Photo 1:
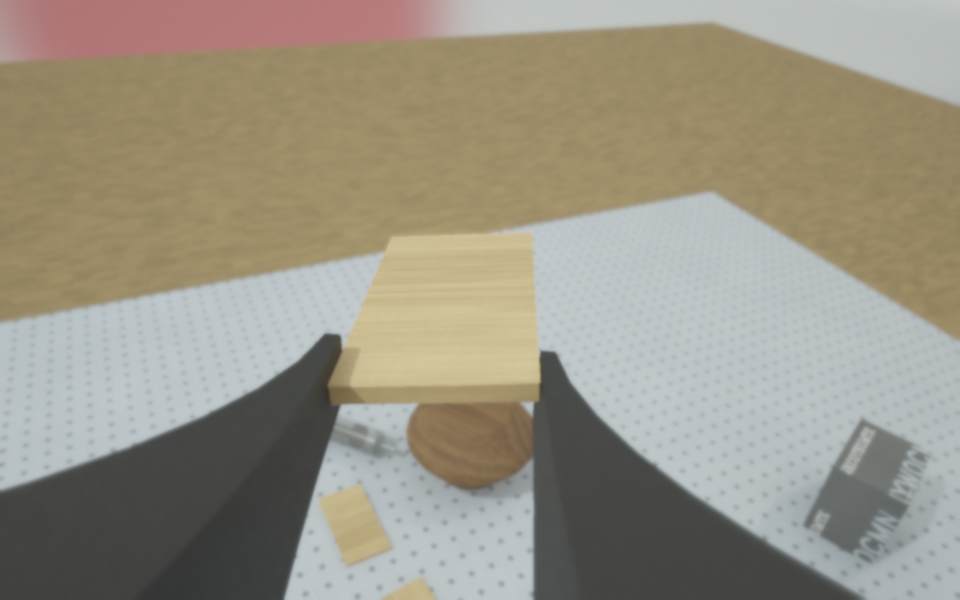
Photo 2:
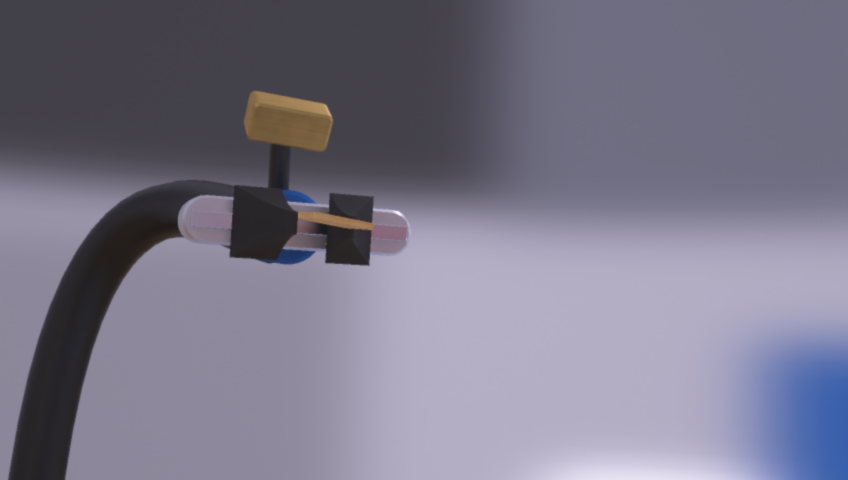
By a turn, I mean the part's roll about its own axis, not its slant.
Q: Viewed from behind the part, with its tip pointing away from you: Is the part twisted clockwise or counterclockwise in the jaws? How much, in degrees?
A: 6.8° counterclockwise

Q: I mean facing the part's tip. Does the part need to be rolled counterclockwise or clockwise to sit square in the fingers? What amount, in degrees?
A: 6.8° counterclockwise
